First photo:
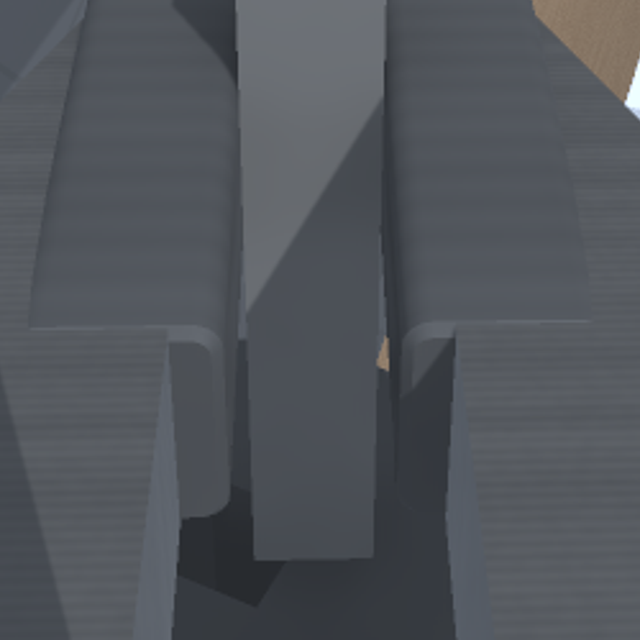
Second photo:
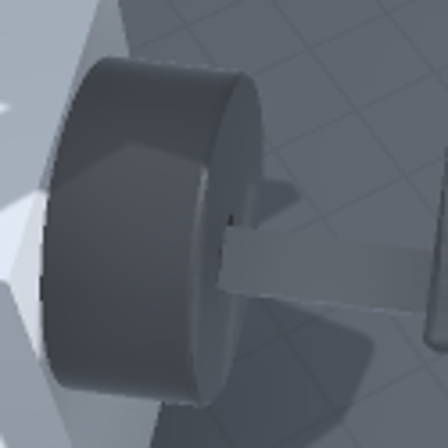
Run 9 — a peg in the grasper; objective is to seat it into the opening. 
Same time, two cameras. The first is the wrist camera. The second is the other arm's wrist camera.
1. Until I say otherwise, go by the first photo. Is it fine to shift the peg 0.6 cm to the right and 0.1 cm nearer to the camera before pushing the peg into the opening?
No. That move goes the wrong way. Turn the peg 27° clockwise, as seen from its back end. Move the peg 0.6 cm to the left and 0.1 cm nearer to the camera. Then push it straight in.
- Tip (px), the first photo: [313, 512]
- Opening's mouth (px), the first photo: [232, 539]
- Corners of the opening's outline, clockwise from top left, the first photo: [210, 476], [314, 516], [256, 607], [147, 562]
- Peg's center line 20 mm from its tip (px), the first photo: [312, 289]
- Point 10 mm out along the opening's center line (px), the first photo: [227, 433]
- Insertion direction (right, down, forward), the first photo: [-0.02, 0.86, 0.52]
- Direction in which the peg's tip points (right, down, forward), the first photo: [-0.02, 0.86, 0.52]
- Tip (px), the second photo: [226, 259]
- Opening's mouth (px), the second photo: [227, 252]
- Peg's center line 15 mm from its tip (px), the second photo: [344, 274]
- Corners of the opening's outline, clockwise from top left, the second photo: [231, 208], [236, 243], [224, 296], [218, 262]
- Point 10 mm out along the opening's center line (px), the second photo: [303, 262]
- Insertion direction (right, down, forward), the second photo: [-0.99, -0.12, 0.08]
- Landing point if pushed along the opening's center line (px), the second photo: [218, 258]
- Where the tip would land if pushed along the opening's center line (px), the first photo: [313, 522]
